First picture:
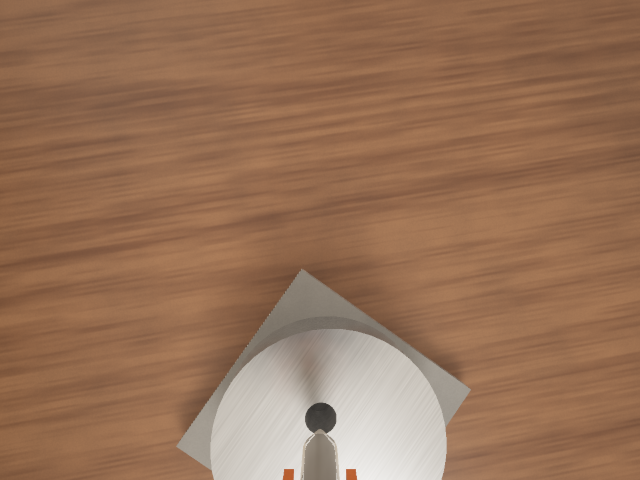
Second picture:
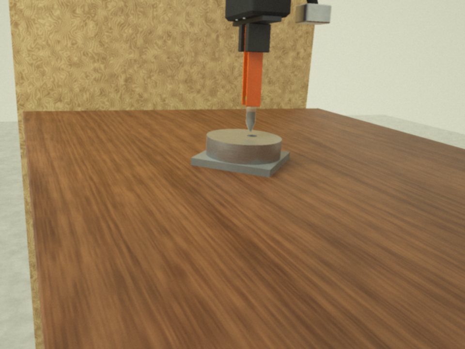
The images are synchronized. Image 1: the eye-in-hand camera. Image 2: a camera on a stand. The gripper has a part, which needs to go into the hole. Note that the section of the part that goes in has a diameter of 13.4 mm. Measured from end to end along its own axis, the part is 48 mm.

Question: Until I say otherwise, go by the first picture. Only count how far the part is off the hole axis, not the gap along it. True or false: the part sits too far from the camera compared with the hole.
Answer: True

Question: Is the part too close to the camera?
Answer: No.

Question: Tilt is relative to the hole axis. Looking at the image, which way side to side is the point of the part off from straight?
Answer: Right

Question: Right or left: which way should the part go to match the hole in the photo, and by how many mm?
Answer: Right, 1 mm
